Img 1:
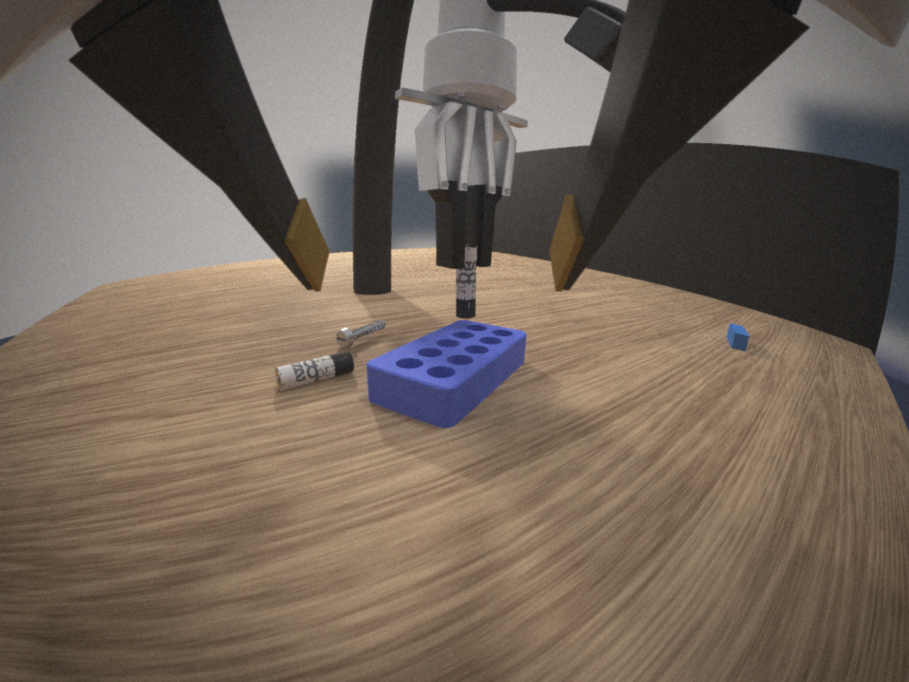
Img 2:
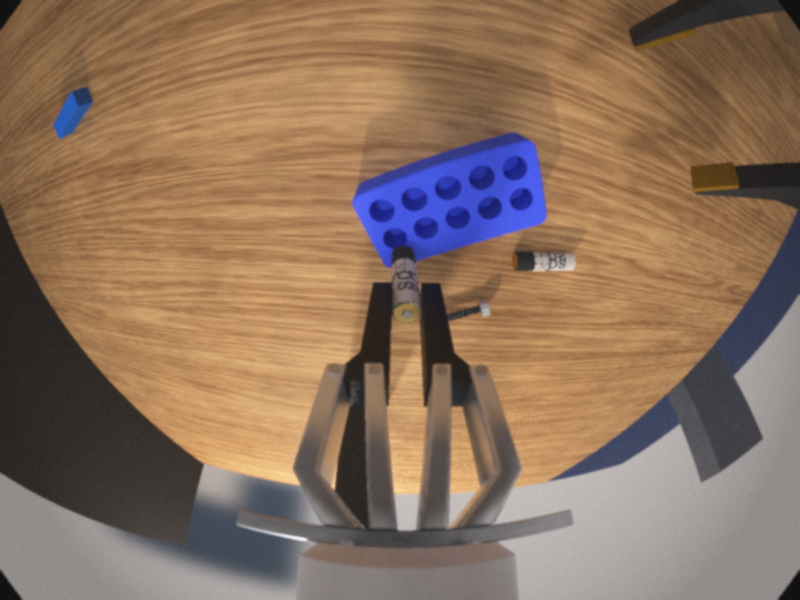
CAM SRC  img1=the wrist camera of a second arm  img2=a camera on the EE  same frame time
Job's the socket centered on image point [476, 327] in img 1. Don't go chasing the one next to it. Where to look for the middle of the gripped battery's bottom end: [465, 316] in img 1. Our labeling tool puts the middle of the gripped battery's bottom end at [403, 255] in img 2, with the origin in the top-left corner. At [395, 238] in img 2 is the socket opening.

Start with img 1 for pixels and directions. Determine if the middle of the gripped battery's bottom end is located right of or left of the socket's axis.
left
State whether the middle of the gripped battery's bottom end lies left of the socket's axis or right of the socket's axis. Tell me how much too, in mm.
8.4 mm left
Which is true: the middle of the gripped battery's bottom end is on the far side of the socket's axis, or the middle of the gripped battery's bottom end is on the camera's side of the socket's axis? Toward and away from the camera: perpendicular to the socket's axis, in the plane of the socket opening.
far side
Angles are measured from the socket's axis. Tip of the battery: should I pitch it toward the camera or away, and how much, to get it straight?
Toward, 2°
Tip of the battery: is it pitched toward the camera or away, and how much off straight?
Away, 2°
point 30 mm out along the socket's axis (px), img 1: [478, 286]
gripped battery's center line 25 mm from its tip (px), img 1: [465, 281]
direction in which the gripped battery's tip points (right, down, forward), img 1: [0.00, 0.94, 0.35]
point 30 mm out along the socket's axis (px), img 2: [393, 267]
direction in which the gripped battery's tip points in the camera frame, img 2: [-0.03, -0.67, 0.74]
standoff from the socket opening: 7.8 mm
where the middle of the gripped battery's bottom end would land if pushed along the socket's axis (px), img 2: [403, 248]
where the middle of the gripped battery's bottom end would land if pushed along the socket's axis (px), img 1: [465, 326]
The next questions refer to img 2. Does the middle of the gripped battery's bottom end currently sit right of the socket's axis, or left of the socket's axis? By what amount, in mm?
5.1 mm right
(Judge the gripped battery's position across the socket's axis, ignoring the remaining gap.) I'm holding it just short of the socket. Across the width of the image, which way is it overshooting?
To the right.
